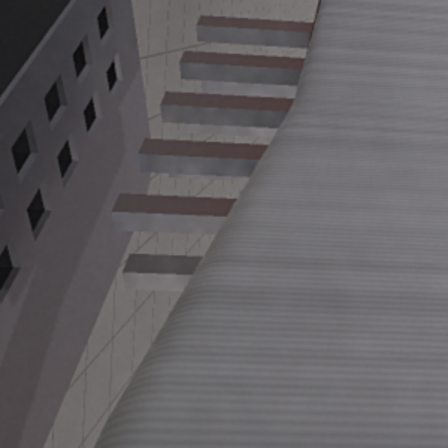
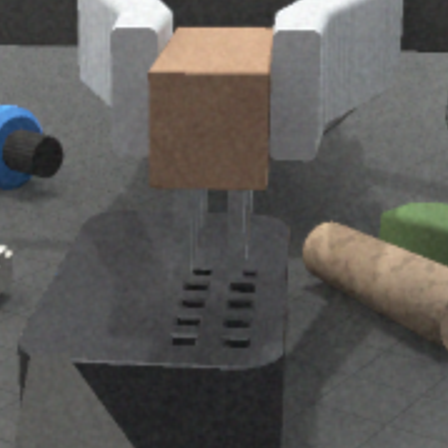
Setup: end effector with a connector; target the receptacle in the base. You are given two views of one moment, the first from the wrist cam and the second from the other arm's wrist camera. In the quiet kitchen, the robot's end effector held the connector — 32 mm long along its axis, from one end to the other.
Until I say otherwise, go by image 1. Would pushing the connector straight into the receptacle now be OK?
Yes. It's lined up and straight, so slide it straight in.
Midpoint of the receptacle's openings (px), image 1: (62, 131)
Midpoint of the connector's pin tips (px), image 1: (167, 135)
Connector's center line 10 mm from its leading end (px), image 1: (259, 140)
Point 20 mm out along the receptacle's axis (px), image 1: (247, 140)
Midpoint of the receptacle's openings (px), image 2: (216, 303)
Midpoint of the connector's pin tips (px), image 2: (216, 240)
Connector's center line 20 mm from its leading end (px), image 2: (217, 121)
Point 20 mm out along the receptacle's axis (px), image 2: (217, 188)
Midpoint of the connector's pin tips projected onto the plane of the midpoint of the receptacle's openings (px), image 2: (215, 304)
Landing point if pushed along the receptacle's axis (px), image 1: (63, 130)
